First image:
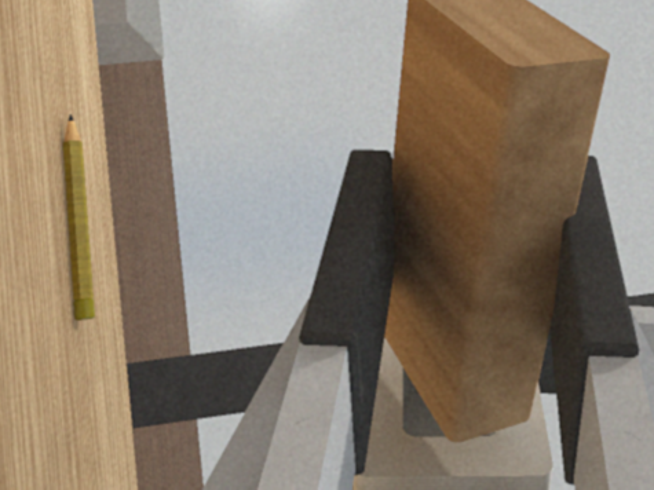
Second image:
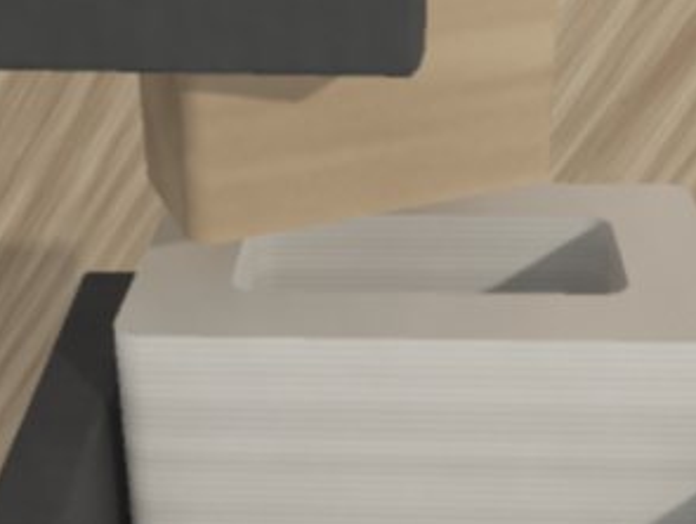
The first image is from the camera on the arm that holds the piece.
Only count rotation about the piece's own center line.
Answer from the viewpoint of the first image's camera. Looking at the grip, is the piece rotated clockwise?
No
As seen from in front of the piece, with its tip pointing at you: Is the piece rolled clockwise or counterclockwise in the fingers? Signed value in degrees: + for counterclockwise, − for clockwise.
-29.3
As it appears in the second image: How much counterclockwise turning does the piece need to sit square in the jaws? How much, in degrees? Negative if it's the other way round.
-29.3
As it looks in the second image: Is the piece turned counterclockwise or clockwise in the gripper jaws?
Counterclockwise
